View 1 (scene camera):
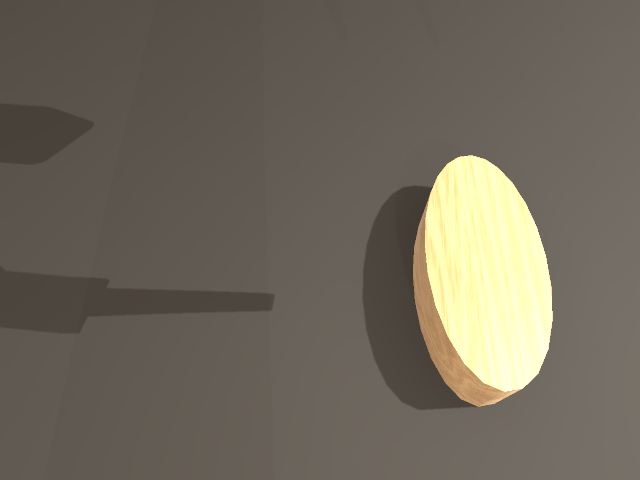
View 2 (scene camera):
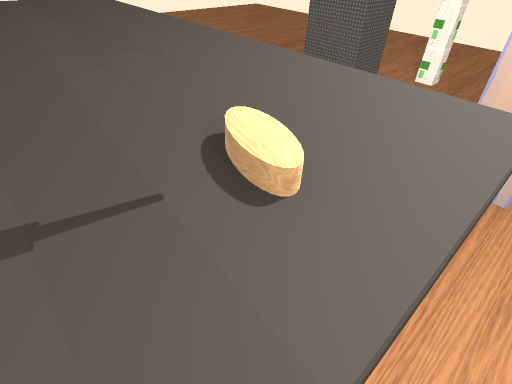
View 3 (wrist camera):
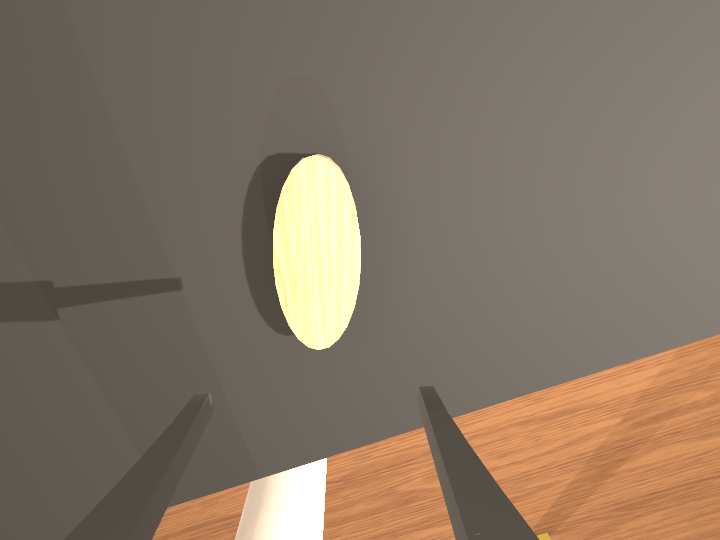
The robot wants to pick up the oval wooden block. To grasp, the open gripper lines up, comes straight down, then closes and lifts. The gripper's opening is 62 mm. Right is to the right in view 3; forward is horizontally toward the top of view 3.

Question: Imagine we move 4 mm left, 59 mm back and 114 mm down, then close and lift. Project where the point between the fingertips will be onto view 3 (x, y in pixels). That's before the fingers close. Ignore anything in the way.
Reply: [326, 358]

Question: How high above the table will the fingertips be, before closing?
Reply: 16 mm

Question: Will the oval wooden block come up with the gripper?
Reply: No.
